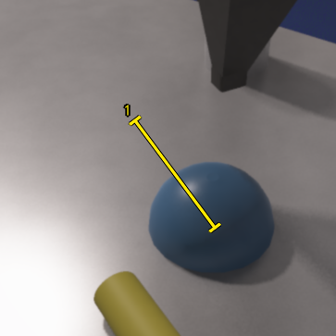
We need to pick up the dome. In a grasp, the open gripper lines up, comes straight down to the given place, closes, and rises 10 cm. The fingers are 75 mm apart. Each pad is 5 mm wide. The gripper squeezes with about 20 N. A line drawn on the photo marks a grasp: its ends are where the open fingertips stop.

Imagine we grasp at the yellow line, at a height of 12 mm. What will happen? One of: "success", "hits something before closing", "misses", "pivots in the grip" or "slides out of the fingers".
hits something before closing
